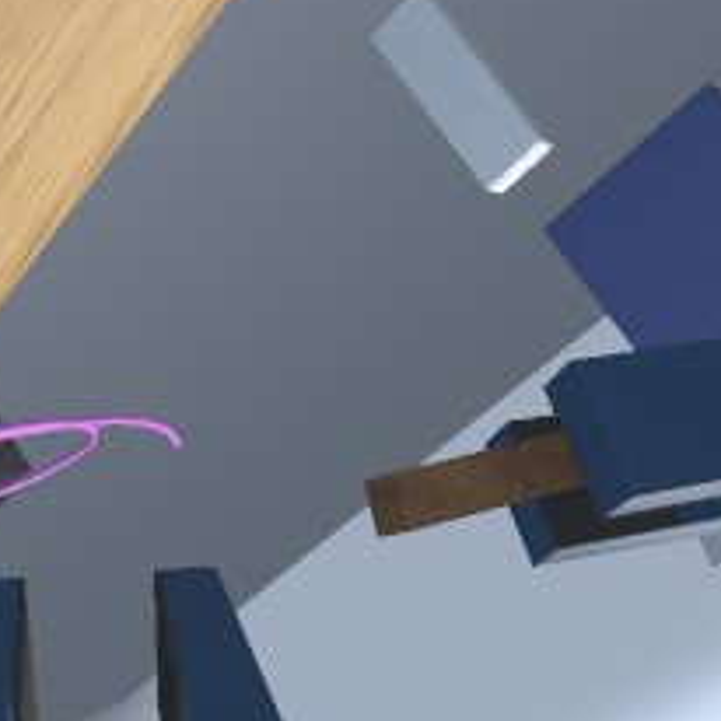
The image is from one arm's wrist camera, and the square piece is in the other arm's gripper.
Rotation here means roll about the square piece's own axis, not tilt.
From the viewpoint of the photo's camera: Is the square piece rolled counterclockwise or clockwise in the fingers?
clockwise
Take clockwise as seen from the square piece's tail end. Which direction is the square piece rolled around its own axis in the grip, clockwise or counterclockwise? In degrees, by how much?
counterclockwise, 18 deg
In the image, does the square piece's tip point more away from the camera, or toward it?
toward
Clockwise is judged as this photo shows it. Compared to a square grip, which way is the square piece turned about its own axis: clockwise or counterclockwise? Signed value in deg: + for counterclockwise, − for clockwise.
-18
